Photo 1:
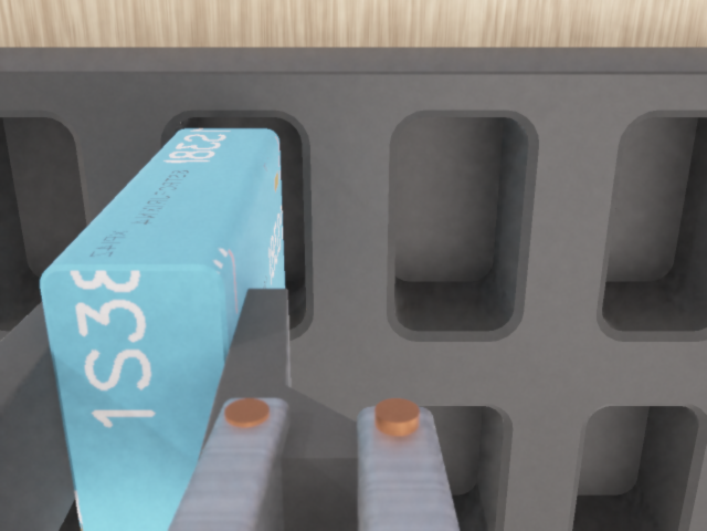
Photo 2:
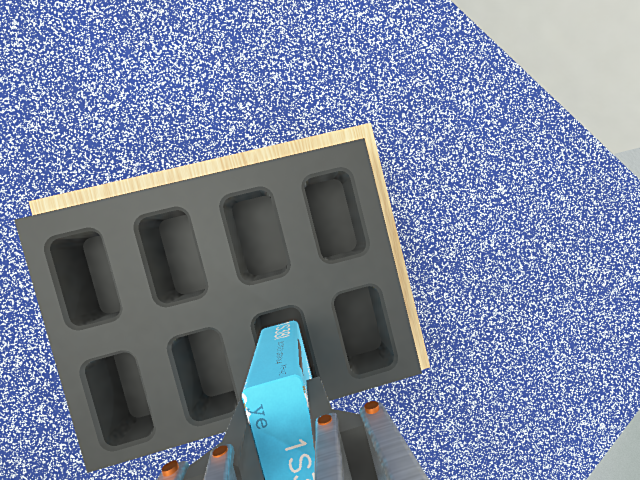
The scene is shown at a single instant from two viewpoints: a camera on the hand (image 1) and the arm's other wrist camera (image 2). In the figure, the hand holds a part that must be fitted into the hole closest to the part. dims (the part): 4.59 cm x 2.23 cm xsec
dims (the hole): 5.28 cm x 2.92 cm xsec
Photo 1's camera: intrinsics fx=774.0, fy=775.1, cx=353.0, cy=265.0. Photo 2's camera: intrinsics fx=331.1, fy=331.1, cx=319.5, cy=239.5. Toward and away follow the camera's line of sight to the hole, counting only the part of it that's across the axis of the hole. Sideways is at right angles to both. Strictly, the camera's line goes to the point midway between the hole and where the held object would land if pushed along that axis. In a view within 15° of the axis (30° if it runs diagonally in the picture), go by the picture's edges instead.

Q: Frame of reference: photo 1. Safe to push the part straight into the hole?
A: Yes. It's lined up and straight, so slide it straight in.
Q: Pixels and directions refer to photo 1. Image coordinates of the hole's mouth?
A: (240, 232)
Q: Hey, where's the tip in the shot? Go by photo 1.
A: (232, 231)
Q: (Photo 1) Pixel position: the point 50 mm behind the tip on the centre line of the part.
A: (188, 335)
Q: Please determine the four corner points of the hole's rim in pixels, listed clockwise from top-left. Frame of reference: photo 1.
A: (166, 118), (300, 118), (306, 334), (186, 334)
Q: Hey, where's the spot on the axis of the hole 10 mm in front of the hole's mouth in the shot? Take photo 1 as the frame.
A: (234, 248)
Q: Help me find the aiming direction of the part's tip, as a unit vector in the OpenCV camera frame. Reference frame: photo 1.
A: [0.00, -0.38, 0.93]
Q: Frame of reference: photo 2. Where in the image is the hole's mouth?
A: (285, 353)
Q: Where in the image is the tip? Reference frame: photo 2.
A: (288, 361)
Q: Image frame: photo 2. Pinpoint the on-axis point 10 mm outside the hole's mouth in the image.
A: (285, 359)
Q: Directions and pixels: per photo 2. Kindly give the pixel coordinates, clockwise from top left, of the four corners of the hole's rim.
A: (251, 318), (298, 305), (319, 387), (273, 401)
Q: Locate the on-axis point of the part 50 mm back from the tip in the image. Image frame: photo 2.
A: (287, 404)
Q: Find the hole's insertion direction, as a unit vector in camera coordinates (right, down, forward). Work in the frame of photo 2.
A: [-0.09, -0.02, 1.00]
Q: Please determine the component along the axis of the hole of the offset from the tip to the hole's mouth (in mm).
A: 6.4 mm
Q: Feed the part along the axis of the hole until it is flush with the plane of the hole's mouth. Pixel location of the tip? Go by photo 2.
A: (288, 357)
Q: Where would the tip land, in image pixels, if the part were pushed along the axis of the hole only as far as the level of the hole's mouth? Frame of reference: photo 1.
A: (236, 221)
